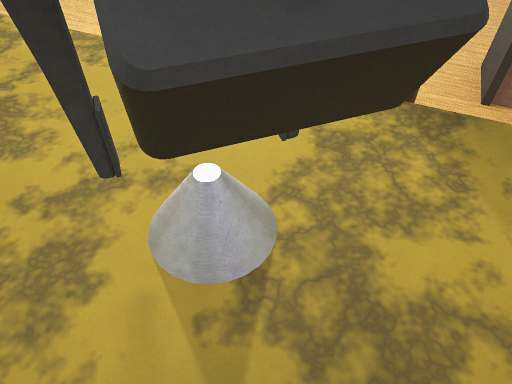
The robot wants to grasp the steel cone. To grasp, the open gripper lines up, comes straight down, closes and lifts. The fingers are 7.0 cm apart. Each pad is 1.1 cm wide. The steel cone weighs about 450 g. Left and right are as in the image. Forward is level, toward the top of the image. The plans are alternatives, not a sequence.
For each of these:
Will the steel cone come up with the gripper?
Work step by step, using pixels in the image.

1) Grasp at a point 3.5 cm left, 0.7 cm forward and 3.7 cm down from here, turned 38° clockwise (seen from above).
Open fingertips: [85, 180] and [205, 213]
Their height above the table: 1.4 cm
Way in: a finger hits the steel cone at [198, 180].
Answer: No

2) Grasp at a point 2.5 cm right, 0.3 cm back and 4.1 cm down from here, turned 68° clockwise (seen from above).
Open fingertips: [217, 181] and [310, 261]
Their height above the table: 1.0 cm
Way in: a finger hits the steel cone at [208, 175].
Answer: No
